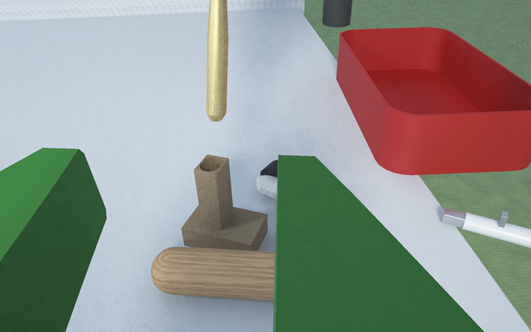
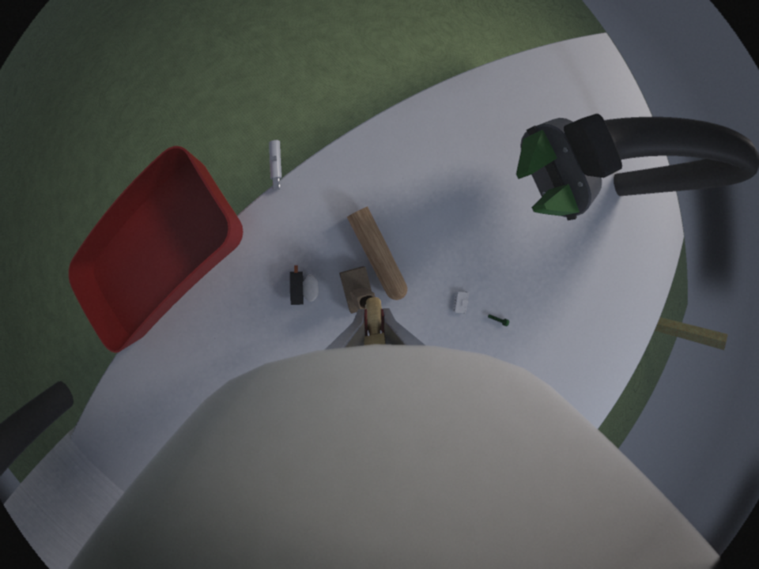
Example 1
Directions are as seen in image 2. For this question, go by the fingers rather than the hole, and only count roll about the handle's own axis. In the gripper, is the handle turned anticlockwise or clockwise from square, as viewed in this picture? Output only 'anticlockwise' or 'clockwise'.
anticlockwise

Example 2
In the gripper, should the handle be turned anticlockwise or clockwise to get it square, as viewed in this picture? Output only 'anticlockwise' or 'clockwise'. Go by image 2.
clockwise

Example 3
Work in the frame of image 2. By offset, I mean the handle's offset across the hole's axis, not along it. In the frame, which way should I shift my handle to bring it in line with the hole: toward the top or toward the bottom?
bottom

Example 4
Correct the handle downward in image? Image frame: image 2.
Yes

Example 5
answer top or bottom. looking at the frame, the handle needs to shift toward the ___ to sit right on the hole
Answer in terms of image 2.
bottom

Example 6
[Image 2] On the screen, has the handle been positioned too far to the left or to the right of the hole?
It has been positioned too far to the left.

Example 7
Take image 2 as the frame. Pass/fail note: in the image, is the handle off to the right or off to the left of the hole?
Off to the left

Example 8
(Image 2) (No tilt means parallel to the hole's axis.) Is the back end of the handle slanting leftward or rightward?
It slants leftward.

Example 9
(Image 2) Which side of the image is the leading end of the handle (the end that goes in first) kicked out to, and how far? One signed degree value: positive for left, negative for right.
-13.2°

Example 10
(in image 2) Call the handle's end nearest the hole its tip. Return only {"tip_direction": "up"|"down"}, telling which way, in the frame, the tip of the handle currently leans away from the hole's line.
{"tip_direction": "up"}

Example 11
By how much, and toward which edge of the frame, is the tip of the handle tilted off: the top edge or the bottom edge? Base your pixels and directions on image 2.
2.8° toward the top edge

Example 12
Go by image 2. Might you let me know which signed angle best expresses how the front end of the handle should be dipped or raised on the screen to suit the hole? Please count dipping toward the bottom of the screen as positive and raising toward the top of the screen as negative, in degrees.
+2.8°
